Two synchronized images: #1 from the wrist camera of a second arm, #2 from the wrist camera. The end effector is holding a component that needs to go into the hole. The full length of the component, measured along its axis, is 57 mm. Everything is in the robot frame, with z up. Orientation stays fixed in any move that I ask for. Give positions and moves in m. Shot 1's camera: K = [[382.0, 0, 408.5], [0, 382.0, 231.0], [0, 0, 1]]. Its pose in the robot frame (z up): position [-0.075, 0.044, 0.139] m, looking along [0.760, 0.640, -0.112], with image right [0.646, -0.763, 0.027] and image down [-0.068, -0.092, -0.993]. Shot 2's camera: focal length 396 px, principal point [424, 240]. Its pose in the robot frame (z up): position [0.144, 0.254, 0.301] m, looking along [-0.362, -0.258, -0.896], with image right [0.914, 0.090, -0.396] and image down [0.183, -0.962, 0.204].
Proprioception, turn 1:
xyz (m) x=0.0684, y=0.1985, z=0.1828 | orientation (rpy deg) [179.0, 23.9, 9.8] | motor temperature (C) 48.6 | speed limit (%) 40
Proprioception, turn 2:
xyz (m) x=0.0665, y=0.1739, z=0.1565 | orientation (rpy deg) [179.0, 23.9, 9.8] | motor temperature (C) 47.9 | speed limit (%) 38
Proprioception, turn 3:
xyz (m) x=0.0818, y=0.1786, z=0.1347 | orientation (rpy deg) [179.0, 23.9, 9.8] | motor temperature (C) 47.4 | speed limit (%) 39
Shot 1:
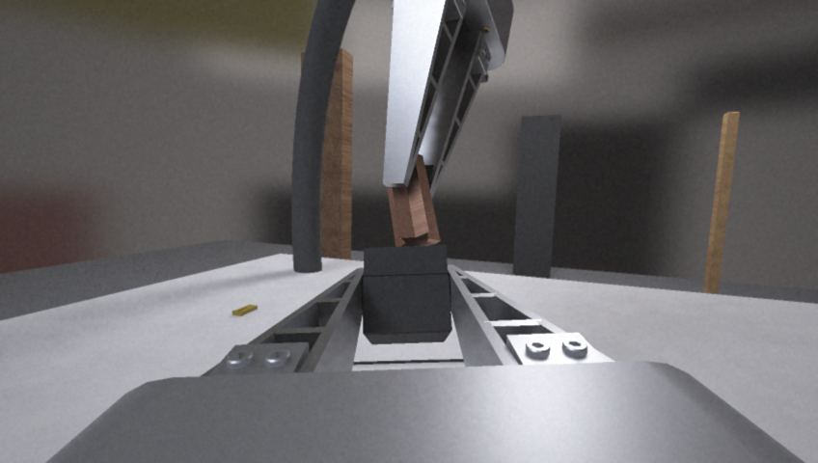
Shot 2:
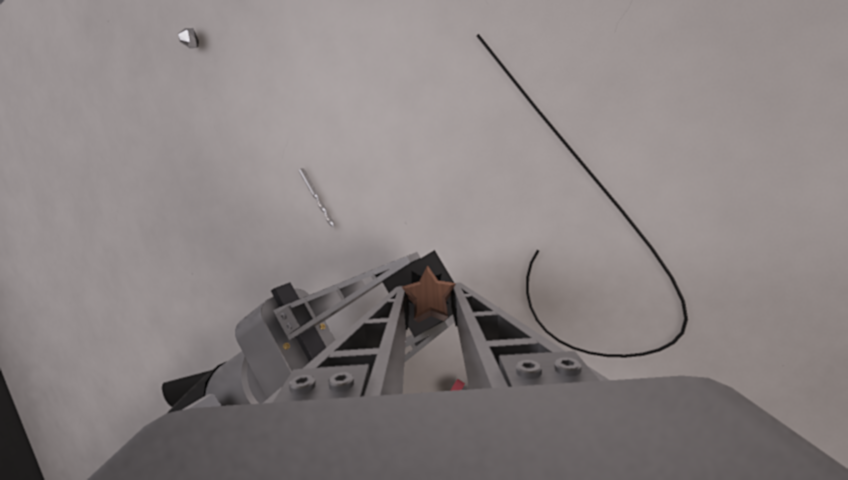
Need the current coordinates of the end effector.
x=0.0818, y=0.1786, z=0.1347

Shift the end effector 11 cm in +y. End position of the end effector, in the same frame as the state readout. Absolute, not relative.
x=0.0818, y=0.2886, z=0.1347
